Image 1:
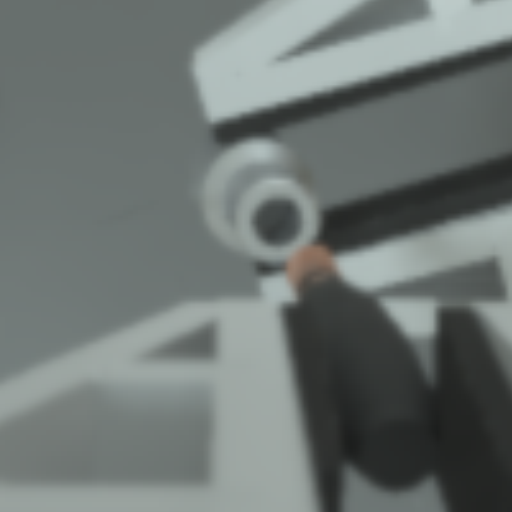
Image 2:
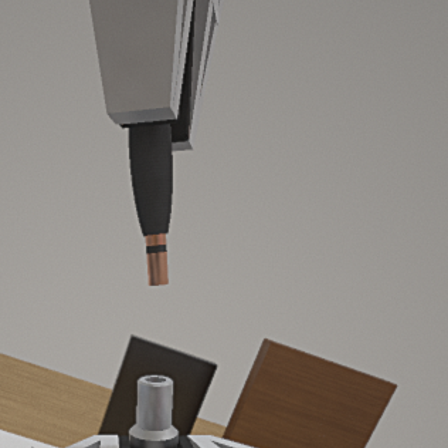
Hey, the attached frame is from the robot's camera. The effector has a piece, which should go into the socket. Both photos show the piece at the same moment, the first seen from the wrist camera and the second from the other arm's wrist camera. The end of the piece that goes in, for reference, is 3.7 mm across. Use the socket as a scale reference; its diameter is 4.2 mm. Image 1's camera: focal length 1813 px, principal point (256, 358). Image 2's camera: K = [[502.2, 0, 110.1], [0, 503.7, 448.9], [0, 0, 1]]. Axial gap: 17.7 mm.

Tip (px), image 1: (310, 269)
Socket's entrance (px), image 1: (277, 221)
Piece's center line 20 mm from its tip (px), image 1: (358, 371)
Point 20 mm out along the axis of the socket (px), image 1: (318, 274)
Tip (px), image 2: (158, 285)
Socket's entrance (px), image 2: (155, 379)
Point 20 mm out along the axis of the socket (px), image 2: (159, 271)
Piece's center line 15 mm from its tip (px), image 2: (153, 194)
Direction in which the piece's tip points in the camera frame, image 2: [0.10, 0.93, 0.35]
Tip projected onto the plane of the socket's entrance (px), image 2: (155, 379)
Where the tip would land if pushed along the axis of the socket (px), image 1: (275, 222)
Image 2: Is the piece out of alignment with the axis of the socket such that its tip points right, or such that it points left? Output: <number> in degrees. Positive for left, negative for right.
-6
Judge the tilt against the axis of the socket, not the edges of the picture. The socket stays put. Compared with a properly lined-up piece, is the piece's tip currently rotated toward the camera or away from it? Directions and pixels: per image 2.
The tip is rotated 2° toward the camera.
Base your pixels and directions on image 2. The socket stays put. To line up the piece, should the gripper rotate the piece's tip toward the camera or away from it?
Rotate the tip 2° away from the camera.
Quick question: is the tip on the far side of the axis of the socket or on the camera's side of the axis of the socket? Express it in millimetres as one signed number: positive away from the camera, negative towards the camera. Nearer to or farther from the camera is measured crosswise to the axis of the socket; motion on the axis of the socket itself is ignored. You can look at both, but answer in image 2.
0.2
